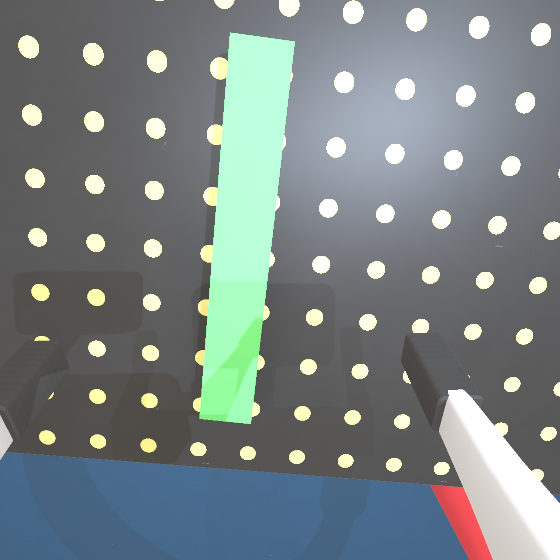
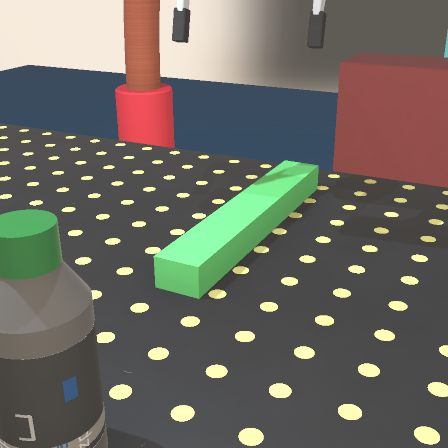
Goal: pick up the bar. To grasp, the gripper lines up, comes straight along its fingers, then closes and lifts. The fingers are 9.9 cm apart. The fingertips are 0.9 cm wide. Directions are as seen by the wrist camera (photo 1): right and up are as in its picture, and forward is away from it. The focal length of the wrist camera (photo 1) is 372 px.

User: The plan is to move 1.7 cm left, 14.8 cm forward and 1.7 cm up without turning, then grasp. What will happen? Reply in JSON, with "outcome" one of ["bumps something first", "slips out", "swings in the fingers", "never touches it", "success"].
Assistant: {"outcome": "success"}

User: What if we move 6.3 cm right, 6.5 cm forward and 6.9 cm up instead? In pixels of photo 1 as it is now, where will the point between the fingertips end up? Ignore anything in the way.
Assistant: [385, 179]

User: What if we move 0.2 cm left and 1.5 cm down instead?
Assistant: [226, 402]
